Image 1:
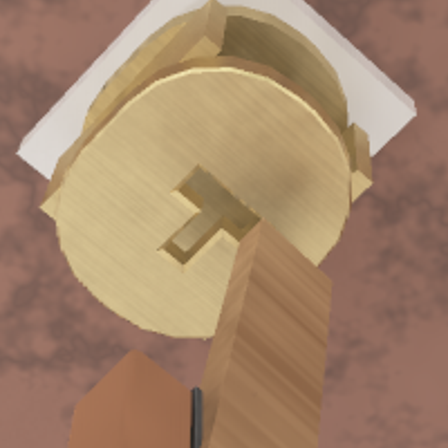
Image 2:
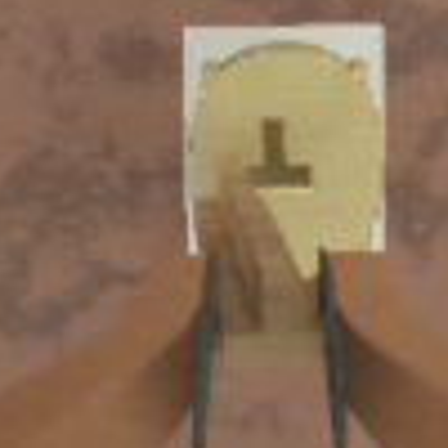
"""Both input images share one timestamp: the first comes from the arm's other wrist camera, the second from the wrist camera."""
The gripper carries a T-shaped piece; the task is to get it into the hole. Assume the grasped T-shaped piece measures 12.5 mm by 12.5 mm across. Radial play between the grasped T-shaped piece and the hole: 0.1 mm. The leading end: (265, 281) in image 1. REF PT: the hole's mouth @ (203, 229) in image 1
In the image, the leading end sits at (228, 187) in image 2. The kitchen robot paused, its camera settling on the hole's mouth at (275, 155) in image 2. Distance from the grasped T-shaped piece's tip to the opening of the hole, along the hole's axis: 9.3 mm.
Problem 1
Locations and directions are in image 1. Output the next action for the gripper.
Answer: Swing the T-shaped piece's tail end 3° right and 7° away from the camera, pivoting on its leading end. Shift the T-shaped piece 0.0090 m left and 0.0019 m toward the camera. Then guide it straight in.
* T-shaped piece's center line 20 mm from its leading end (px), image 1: (252, 342)
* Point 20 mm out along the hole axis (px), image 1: (192, 301)
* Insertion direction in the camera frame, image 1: [0.04, -0.44, 0.90]
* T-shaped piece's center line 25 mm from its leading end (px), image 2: (242, 227)
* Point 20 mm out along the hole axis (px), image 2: (276, 175)
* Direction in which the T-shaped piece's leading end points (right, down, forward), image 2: [-0.15, -0.15, 0.98]
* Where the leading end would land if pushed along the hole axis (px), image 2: (229, 177)
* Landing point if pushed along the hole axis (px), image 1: (267, 248)
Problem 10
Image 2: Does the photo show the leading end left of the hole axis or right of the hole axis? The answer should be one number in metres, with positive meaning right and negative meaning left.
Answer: -0.0083
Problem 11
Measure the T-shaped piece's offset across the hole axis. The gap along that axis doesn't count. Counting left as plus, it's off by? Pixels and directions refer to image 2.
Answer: 8.3 mm
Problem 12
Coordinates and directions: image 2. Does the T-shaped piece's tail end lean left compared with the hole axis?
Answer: No
